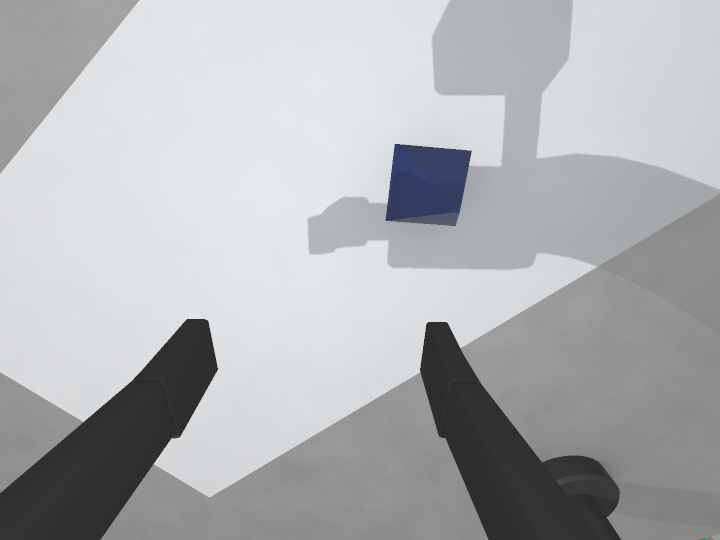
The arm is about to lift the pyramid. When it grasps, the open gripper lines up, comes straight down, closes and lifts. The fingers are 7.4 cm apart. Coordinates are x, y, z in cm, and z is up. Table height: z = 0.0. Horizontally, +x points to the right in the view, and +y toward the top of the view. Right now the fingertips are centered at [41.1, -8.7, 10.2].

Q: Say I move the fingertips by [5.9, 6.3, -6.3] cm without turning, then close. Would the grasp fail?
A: Yes.

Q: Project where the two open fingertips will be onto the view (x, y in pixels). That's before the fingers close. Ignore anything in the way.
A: [374, 145] and [531, 150]
